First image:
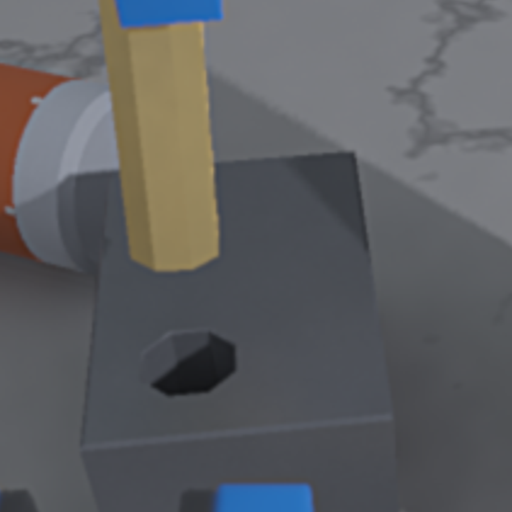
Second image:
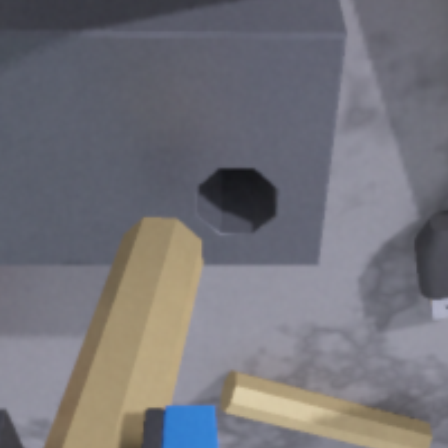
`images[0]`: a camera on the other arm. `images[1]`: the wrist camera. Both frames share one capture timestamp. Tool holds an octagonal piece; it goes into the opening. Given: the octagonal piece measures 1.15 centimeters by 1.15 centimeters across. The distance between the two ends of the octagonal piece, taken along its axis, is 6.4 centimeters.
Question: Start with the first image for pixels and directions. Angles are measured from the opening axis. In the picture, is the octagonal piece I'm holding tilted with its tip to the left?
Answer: Yes
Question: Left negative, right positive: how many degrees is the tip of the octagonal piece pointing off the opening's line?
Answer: -4.8°
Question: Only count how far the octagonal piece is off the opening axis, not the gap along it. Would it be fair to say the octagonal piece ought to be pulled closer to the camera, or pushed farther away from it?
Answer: pulled
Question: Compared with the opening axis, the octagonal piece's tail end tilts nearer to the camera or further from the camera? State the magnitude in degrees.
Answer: Further, 5.7°
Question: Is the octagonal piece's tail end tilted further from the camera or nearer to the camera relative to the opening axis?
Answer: Further
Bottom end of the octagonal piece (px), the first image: (175, 247)
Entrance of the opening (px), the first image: (188, 361)
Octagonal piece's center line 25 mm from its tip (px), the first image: (157, 72)
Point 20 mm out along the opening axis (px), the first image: (164, 243)
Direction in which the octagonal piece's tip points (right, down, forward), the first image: [-0.04, 0.78, 0.62]
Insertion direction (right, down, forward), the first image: [0.02, 0.70, 0.71]
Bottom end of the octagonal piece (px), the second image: (163, 250)
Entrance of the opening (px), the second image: (236, 203)
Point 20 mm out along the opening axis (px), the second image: (237, 291)
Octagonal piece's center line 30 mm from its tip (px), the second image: (117, 403)
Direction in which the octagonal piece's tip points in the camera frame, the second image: [0.09, -0.72, 0.69]
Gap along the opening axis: 11.1 mm
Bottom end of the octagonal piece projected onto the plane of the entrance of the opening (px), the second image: (168, 204)
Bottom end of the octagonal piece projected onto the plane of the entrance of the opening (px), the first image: (187, 309)
